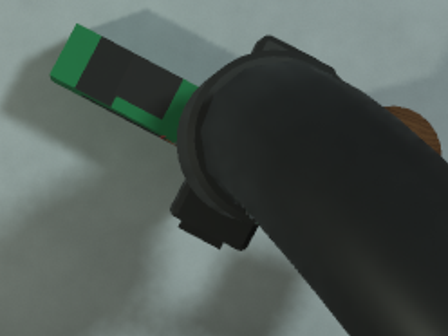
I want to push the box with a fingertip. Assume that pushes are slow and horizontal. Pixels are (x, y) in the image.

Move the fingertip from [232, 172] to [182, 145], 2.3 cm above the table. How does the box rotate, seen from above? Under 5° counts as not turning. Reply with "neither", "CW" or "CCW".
neither
